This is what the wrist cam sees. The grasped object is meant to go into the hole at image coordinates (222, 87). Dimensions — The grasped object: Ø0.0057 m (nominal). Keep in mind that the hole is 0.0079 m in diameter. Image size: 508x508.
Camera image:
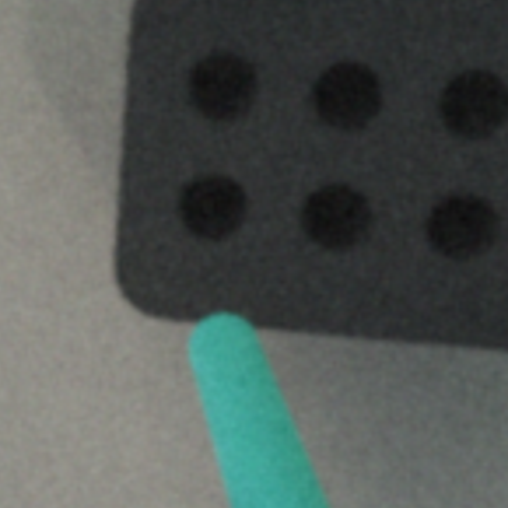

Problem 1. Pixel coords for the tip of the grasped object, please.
(223, 347)
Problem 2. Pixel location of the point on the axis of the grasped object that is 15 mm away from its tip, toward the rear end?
(246, 412)
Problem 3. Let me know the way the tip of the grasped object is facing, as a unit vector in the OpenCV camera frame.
[0.01, -0.17, 0.98]
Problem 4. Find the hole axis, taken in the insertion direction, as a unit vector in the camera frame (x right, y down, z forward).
[0.12, -0.19, 0.98]
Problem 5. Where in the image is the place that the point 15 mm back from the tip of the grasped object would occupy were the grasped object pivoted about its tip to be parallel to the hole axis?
(222, 414)
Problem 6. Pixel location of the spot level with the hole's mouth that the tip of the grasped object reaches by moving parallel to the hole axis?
(225, 200)
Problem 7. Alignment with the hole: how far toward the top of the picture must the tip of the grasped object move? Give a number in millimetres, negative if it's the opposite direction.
13
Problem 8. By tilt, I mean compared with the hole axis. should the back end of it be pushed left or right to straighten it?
left
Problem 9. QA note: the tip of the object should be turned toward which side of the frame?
Right
